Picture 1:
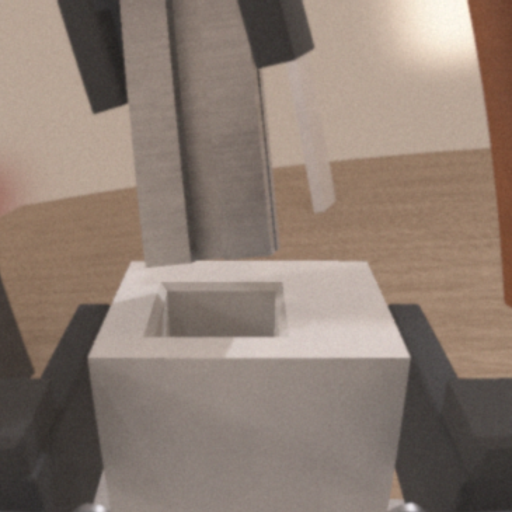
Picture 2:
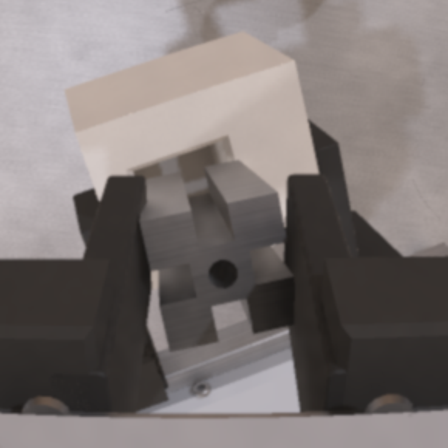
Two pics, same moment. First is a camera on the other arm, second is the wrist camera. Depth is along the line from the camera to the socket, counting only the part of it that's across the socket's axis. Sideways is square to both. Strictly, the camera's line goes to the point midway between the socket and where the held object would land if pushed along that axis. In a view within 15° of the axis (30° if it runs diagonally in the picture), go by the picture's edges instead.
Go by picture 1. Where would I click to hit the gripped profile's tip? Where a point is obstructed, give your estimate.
(217, 257)
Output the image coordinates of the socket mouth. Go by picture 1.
(218, 306)
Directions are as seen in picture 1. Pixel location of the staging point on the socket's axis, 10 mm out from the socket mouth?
(217, 253)
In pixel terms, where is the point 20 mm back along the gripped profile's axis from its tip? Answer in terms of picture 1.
(205, 140)
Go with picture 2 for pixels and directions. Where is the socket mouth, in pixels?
(191, 199)
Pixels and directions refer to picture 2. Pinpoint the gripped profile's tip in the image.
(201, 215)
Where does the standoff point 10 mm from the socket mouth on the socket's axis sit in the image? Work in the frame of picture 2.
(202, 217)
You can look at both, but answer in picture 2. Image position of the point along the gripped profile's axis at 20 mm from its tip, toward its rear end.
(208, 234)
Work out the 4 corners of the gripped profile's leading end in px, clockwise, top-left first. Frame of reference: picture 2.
(144, 179), (238, 159), (256, 251), (164, 270)
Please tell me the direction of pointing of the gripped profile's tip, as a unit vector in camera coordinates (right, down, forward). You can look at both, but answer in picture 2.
[-0.08, -0.17, 0.98]
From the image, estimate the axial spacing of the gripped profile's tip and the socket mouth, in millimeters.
9
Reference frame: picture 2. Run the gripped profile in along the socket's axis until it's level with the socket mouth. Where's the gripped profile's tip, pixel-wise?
(191, 199)
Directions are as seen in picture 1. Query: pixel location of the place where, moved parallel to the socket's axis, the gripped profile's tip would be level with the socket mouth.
(218, 306)
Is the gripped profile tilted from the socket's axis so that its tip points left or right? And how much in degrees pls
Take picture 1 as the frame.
5 deg right
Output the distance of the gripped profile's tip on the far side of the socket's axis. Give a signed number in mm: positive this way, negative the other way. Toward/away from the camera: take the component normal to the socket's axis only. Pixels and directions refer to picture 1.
0
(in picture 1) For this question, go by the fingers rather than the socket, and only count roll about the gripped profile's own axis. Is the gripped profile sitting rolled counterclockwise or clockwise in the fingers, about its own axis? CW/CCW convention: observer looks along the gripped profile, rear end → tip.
counterclockwise
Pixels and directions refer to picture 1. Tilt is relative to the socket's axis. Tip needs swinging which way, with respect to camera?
Away from the camera.
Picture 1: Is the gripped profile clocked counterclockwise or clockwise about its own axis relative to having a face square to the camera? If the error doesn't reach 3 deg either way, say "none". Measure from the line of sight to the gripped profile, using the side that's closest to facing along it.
clockwise
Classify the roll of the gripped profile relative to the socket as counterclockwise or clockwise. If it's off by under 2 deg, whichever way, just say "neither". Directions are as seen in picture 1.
clockwise
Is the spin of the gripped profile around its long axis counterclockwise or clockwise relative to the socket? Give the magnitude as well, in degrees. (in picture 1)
6 deg clockwise
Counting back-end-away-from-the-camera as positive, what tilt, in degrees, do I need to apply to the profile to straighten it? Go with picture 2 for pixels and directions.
17 degrees
